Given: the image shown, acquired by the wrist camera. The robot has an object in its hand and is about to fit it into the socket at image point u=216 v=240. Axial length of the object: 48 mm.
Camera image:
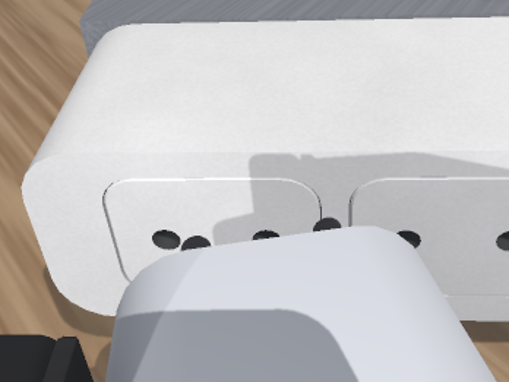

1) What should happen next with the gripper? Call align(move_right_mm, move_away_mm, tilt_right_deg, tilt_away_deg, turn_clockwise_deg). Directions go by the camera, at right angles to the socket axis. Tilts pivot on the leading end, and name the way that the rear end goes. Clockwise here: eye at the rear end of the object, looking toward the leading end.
align(-7.3, 24.0, -9, 21, 0)

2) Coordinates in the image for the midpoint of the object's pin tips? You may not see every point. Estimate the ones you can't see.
(262, 238)

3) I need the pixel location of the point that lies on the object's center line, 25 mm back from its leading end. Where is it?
(287, 357)

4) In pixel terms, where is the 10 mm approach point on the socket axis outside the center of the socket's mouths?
(207, 285)

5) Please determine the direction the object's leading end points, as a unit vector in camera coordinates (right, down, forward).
[-0.16, -0.22, 0.96]

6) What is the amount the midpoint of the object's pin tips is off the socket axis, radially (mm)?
25.1 mm
